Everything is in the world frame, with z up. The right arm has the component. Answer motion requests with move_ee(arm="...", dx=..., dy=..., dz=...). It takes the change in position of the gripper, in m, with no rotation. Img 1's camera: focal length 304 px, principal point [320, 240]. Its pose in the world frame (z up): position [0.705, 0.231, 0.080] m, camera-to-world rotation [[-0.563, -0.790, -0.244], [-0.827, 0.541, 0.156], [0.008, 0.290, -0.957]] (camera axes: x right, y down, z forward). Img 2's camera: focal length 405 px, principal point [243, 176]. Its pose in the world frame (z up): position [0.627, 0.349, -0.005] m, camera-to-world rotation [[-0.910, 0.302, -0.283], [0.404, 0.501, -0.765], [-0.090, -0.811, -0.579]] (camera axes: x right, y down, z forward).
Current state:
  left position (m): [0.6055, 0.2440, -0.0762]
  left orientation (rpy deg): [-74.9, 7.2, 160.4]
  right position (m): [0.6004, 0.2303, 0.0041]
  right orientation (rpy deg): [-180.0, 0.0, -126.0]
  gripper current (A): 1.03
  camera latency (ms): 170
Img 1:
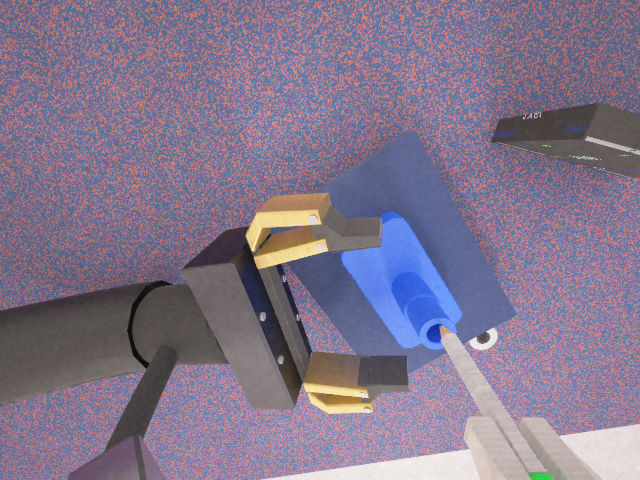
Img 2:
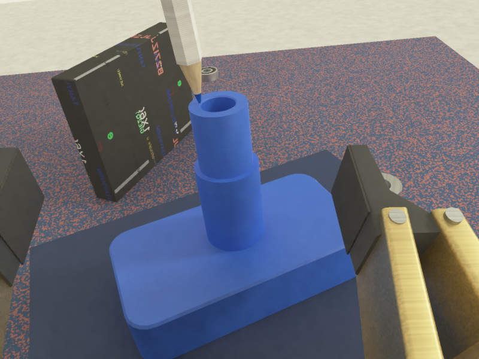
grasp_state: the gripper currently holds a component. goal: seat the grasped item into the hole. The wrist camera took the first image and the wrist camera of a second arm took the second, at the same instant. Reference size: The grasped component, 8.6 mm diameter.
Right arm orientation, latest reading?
[-180.0, 0.0, -126.0]

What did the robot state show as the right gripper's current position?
[0.6004, 0.2303, 0.0041]
